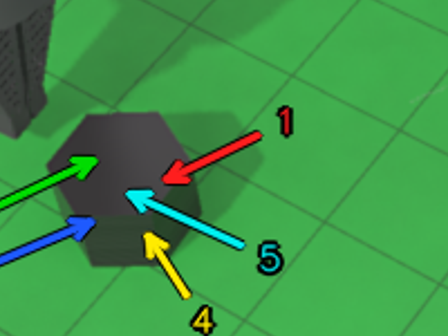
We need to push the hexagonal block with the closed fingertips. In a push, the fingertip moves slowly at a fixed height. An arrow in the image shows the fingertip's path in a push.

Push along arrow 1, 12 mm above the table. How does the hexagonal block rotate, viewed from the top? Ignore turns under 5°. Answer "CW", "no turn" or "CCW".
no turn
